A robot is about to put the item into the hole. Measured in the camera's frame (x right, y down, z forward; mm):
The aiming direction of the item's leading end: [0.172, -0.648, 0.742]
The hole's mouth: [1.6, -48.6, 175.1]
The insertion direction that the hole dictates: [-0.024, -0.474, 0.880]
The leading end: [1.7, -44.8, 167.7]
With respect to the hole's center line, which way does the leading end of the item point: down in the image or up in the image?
Up
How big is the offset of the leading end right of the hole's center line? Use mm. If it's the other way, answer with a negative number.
0.0
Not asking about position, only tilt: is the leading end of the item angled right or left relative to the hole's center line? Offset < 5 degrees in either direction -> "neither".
Right
